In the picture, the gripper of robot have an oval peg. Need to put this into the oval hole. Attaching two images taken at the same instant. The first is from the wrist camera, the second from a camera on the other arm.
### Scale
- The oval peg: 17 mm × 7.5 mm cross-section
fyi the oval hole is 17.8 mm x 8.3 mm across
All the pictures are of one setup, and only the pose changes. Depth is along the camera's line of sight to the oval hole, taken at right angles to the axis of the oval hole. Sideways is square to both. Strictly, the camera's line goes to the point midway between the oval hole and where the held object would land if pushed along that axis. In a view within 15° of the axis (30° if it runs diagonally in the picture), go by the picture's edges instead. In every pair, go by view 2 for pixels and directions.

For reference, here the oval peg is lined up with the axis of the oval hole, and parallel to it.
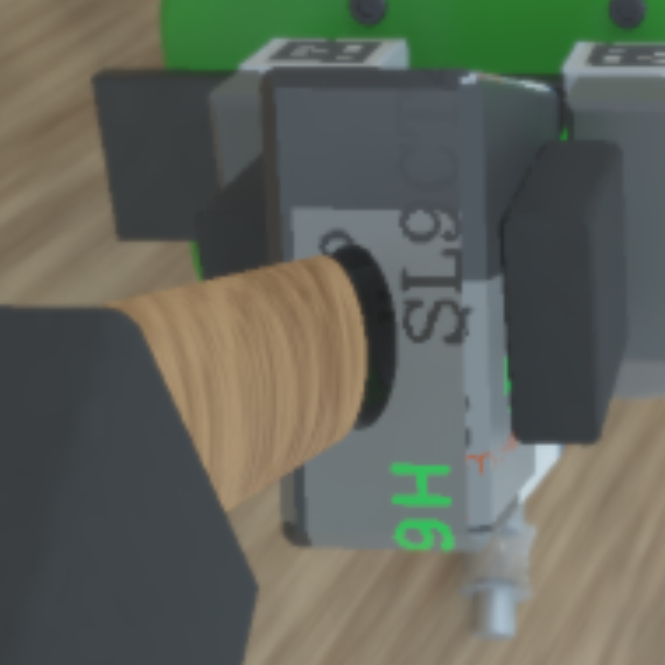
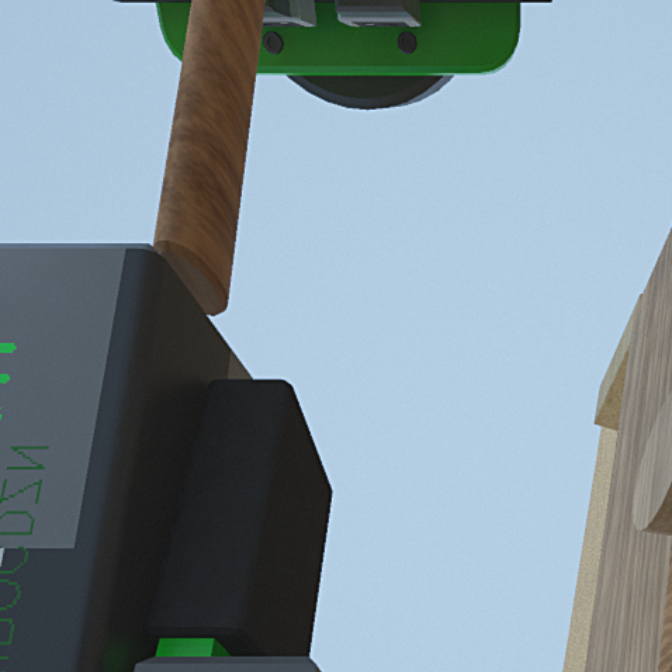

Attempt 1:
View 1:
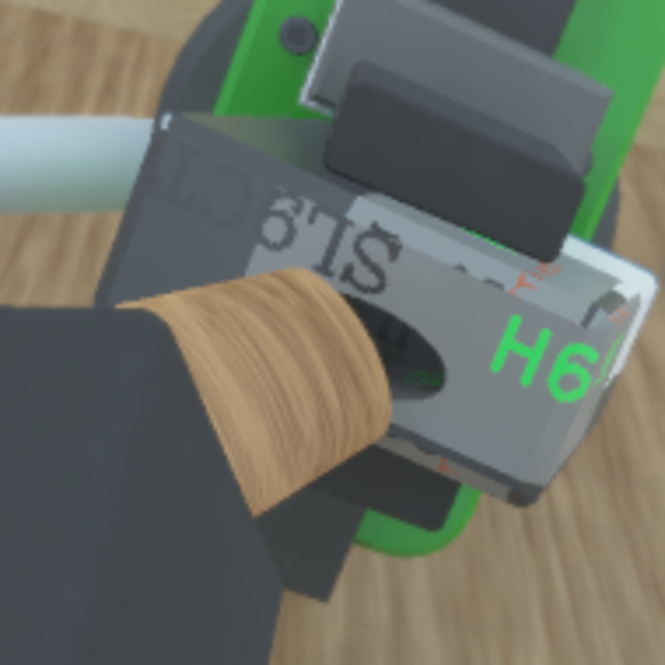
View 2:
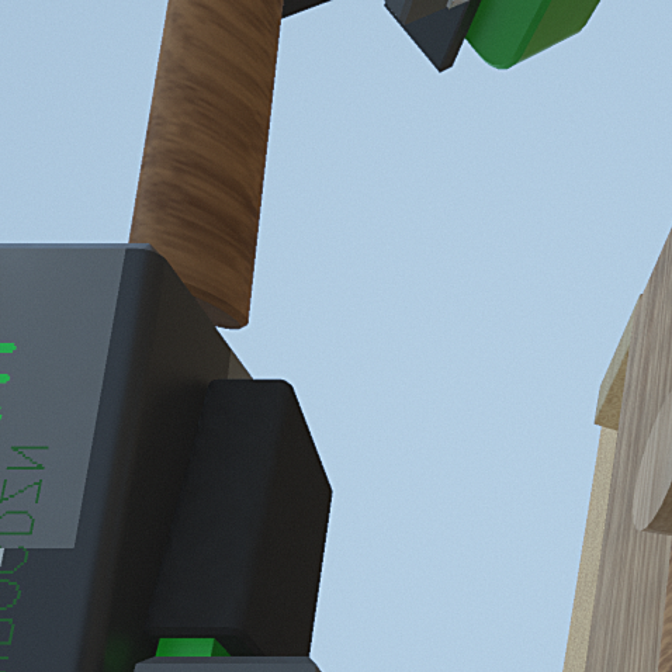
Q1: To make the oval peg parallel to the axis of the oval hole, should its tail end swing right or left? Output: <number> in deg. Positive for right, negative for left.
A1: 0.3

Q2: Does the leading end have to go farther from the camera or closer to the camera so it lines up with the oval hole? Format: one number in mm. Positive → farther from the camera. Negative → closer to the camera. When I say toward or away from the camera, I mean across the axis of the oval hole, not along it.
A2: 0.4
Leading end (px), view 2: (188, 306)
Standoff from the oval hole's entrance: 6.9 mm

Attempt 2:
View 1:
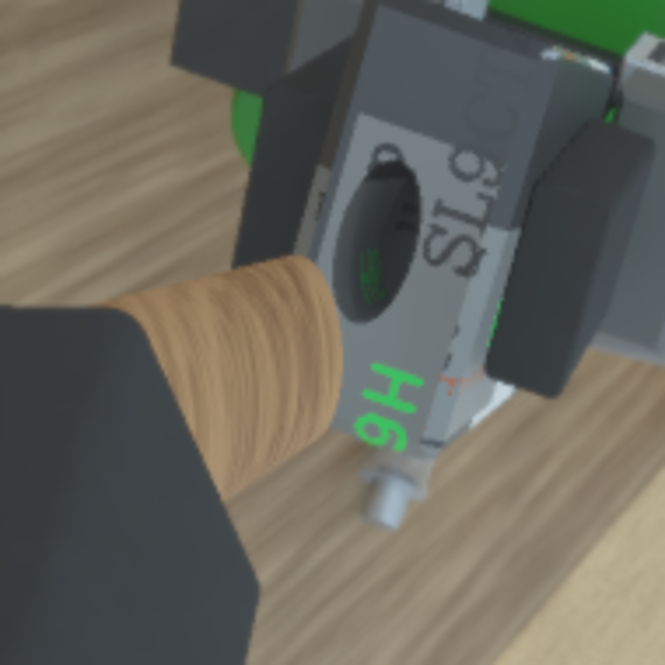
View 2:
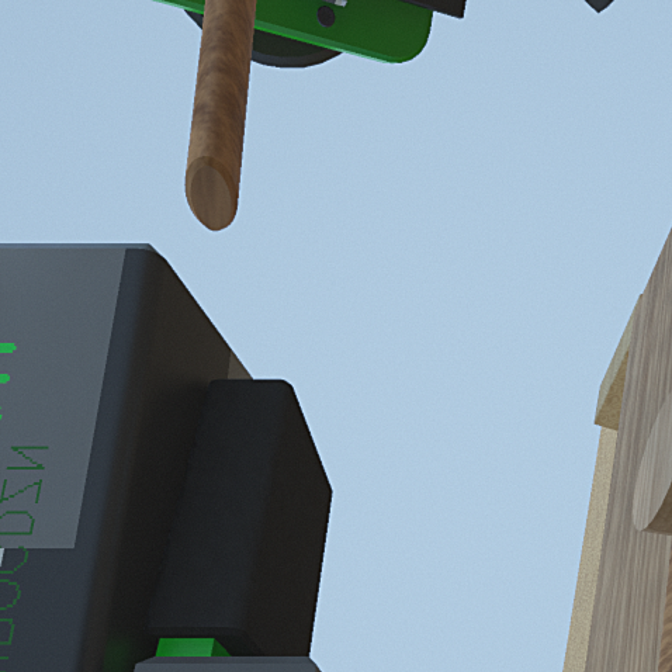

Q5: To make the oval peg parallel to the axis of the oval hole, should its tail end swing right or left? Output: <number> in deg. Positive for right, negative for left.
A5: 1.5

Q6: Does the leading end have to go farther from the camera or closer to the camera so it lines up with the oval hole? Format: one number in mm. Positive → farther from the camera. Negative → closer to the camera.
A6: -7.9
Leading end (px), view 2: (211, 200)
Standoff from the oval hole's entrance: 29.8 mm
